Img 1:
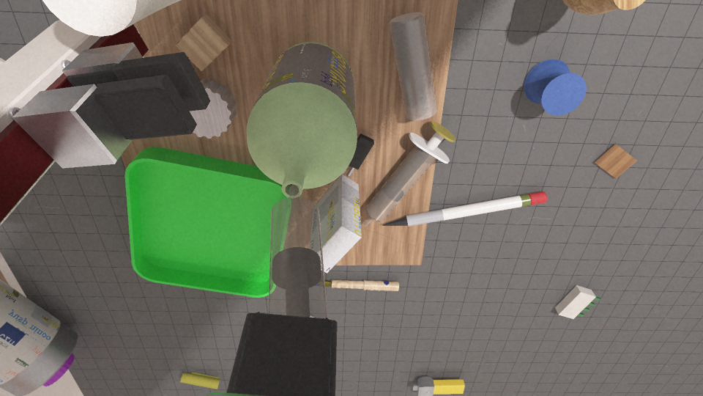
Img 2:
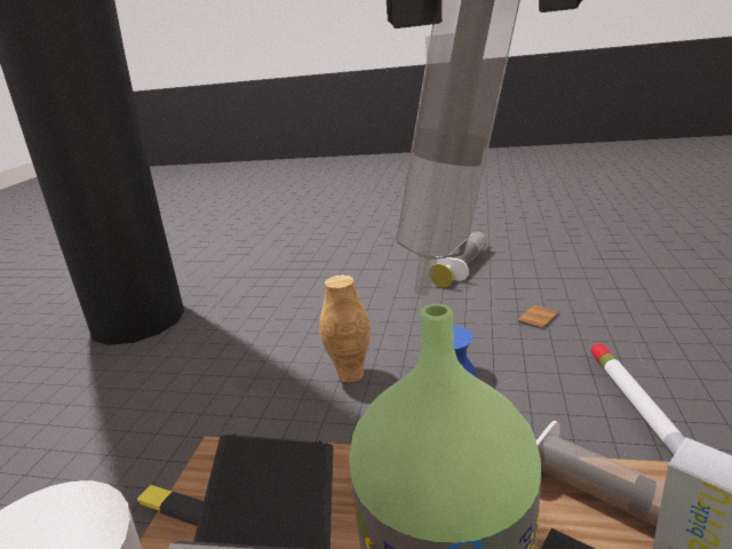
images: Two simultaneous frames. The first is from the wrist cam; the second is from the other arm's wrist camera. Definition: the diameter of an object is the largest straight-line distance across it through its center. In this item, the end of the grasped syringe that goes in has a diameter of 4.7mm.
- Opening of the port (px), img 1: (291,190)
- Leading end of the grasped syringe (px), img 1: (294,188)
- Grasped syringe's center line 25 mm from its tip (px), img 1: (296,238)
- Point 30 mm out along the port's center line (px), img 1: (282,237)
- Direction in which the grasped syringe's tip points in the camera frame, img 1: [-0.11, -0.72, 0.69]
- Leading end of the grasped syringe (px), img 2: (421,293)
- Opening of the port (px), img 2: (436,310)
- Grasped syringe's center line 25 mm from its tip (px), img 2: (439,199)
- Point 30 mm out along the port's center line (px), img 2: (431,199)
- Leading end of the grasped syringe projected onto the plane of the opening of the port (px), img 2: (422,307)
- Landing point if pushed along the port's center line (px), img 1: (295,182)
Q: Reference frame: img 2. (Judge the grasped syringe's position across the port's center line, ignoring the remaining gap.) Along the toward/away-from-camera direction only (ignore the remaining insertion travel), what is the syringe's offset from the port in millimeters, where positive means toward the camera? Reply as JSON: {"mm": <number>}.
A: {"mm": -2.0}
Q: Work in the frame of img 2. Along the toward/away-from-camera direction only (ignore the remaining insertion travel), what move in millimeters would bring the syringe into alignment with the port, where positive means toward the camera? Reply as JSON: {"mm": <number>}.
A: {"mm": 2.0}
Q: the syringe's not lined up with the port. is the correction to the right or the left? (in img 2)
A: to the right
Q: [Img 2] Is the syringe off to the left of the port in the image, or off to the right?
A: It's off to the left.
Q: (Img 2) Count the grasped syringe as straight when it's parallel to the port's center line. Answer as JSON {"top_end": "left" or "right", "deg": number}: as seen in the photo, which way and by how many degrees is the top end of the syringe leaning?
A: {"top_end": "right", "deg": 13}
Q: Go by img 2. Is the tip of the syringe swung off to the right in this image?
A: No.
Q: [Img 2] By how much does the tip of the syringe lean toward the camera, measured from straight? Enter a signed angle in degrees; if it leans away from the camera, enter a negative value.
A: 5°
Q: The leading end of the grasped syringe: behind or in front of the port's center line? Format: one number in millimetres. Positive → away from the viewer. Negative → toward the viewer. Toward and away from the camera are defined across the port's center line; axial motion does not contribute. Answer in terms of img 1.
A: -3.9
